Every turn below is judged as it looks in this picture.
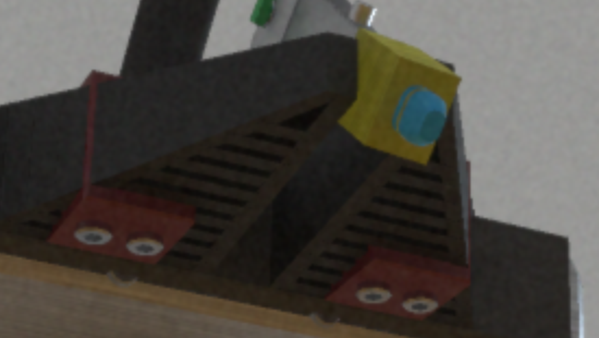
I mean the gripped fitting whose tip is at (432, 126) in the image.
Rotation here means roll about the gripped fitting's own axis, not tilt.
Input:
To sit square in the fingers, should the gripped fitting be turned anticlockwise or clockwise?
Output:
anticlockwise
